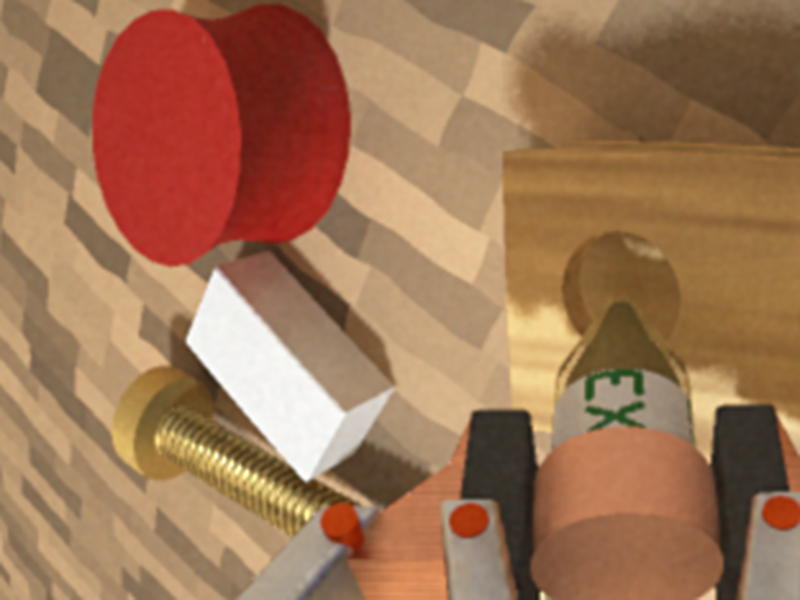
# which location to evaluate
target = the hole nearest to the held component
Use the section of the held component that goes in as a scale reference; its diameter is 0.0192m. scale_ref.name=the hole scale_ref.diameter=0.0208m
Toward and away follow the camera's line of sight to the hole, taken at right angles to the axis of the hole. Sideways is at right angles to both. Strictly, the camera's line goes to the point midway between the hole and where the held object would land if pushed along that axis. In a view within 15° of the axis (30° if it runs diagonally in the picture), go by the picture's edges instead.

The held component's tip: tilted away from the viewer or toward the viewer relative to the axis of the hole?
away
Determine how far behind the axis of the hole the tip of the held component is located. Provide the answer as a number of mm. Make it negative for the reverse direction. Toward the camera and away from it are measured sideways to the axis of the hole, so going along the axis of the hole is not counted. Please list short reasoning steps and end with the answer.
Tip at [621, 308], hole at [619, 295]
Gap along the axis ≈ 2.7 mm
Pushed straight in, it lands at [628, 304]
Its miss has a component of 3.2 px toward the viewer
Scale that way ≈ 5.58 px/mm
Offset = 3.2 / 5.58 = 0.6 mm
=> -0.6
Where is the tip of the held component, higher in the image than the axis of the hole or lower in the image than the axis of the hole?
lower
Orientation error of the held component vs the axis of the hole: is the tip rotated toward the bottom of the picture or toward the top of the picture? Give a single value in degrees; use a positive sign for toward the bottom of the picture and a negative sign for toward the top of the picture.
-34
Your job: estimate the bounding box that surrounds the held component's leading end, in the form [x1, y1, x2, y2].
[605, 296, 636, 320]
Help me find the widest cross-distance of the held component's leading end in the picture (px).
31 px
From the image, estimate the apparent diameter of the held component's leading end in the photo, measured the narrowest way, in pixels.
23 px
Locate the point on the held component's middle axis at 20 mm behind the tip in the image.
[622, 400]
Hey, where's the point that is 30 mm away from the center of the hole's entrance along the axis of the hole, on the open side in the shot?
[524, 346]
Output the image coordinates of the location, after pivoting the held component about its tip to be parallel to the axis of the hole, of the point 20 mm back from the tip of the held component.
[561, 342]
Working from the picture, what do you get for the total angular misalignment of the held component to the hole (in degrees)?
35 degrees
